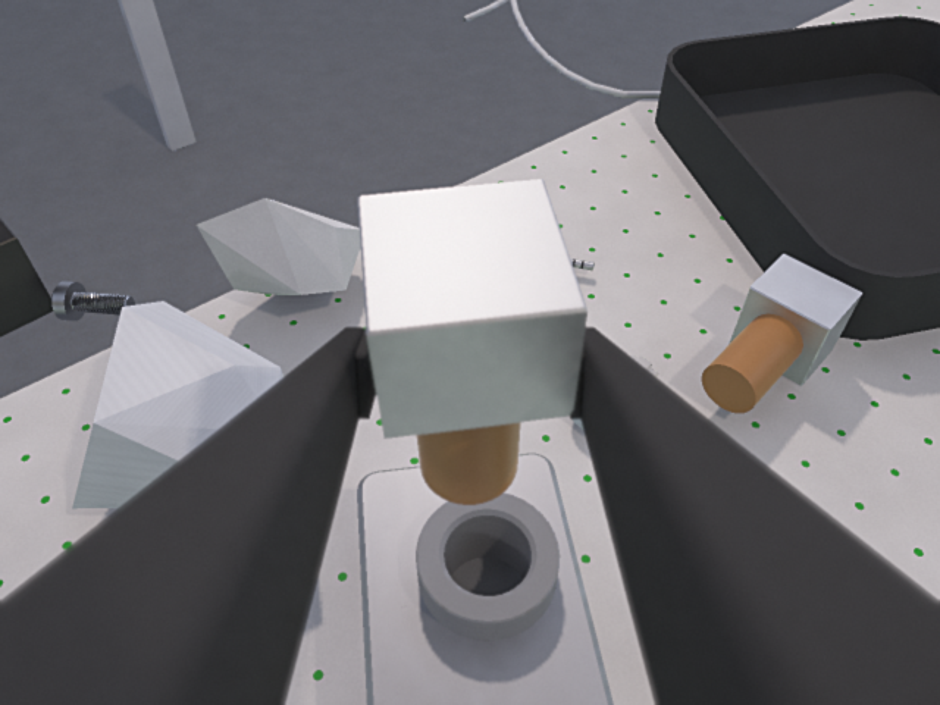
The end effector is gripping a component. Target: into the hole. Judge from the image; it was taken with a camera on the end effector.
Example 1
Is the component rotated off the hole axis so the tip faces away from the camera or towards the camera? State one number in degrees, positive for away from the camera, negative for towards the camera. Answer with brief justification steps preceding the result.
If it were straight, the component would be seen about 34° from end-on
It's seen about 33° from end-on
Its back end leans 34 - 33 = 1° towards the camera, so its tip points away from the camera
Answer: +1
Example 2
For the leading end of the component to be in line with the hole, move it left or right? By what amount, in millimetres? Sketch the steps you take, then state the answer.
Tip at (469, 461), hole at (487, 552)
Gap along the axis ≈ 39.1 mm
Pushed straight in, it lands at (469, 552)
Its miss has a component of 18.7 px left
Scale that way ≈ 4.14 px/mm
Offset = 18.7 / 4.14 = 4.5 mm
Answer: 4.5 mm right
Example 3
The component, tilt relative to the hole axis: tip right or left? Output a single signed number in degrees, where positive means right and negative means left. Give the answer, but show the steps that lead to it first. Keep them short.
Tip at (469, 461)
50 mm back along its center line: (464, 283)
If it were straight, that would be at (468, 280)
The difference has a component of 3.9 px left
At about 6.48 px/mm, that's 3.9 / 6.48 = 0.6 mm
Its back end leans asin(0.6 / 50) = 1° that way, so its tip points right
Answer: +1
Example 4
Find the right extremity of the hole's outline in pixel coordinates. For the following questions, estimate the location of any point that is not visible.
(532, 553)
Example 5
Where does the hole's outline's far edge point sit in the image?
(488, 513)
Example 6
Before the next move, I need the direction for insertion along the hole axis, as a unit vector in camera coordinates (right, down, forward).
[0.00, 0.67, 0.75]
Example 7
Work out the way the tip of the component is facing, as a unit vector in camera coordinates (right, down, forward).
[0.01, 0.66, 0.75]
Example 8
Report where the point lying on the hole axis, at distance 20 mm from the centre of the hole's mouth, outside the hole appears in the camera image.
(489, 509)
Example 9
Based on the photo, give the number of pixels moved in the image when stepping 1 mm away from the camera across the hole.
3.8
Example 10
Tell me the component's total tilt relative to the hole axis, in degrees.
1
